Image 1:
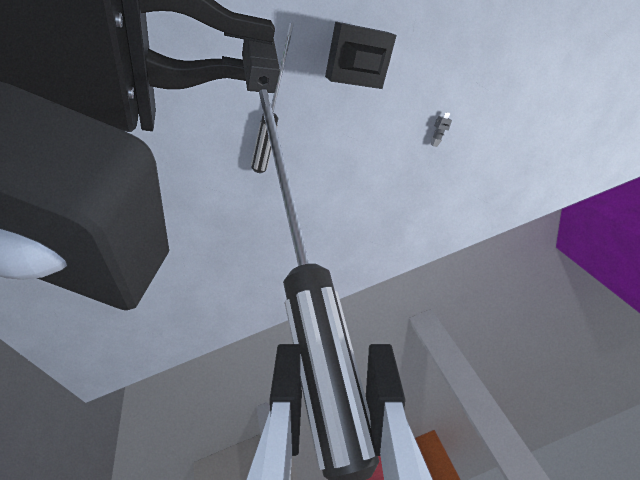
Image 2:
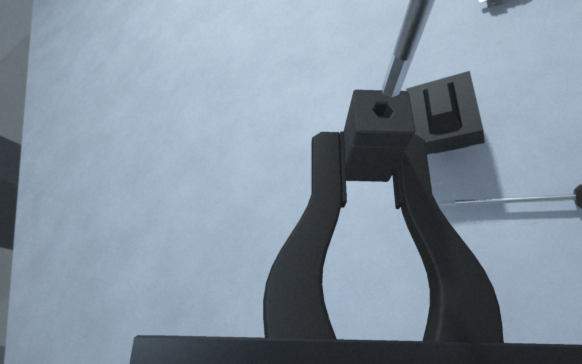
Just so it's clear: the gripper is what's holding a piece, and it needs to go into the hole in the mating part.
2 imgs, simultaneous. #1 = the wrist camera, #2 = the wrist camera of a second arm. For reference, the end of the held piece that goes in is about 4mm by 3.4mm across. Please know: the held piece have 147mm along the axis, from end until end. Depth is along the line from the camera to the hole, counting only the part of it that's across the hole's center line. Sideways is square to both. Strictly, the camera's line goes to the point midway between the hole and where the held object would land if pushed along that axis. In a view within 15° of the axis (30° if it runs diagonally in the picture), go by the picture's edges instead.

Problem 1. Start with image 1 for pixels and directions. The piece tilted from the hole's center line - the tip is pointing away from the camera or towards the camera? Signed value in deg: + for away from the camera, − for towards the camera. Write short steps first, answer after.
If it were straight, the piece would be seen about 44° from end-on
It's seen about 45° from end-on
Its tail end leans 45 - 44 = 1° away from the camera, so its tip points towards the camera
Answer: -1

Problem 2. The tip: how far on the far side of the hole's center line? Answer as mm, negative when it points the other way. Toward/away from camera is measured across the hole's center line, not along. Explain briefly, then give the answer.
Image 1: tip at (263, 92), hole at (263, 80)
Image 2: tip at (390, 91), hole at (383, 109)
Let g be the gap along the axis, d the offset away from image 1's camera, and s the offset to the right in image 1
s ≈ -0.9 mm
In image 1 it looks 4.4 mm out along the axis: 0.67 g + 0.74 d = 4.4
In image 2 it looks -0.1 mm across the axis (right is positive): 0.79 d - 0.62 s = -0.1
Solving: g = 7.5 mm, d = -0.8 mm
Answer: -0.8

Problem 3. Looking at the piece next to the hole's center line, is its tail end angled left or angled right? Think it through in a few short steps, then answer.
Tip at (263, 92)
50 mm back along its center line: (286, 189)
If it were straight, that would be at (279, 189)
The difference has a component of 6.6 px right
At about 2.66 px/mm, that's 6.6 / 2.66 = 2.5 mm
Its tail end leans asin(2.5 / 50) = 3° that way, so its tip points left
Answer: Right

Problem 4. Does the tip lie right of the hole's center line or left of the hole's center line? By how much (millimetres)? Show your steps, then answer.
Tip at (263, 92), hole at (263, 80)
Gap along the axis ≈ 7.4 mm
Pushed straight in, it lands at (261, 79)
Its miss has a component of 2.0 px left
Scale that way ≈ 2.29 px/mm
Offset = 2.0 / 2.29 = 0.9 mm
Answer: 0.9 mm left
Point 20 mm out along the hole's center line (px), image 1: (269, 115)
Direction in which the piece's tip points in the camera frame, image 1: [-0.23, -0.89, 0.39]
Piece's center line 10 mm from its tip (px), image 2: (403, 53)
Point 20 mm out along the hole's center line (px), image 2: (409, 40)
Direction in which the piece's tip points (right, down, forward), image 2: [-0.02, 0.51, 0.86]
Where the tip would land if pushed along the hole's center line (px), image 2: (381, 113)

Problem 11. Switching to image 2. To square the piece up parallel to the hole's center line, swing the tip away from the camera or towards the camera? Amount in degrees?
3° away

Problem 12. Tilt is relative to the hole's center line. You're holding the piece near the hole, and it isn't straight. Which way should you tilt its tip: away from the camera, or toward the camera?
away

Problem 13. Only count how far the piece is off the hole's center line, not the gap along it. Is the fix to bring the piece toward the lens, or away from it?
Away from the lens, 1.2 mm.

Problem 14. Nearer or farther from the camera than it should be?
nearer

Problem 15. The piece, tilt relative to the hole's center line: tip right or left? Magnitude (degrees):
1° right

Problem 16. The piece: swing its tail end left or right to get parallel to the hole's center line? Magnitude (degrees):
1° right
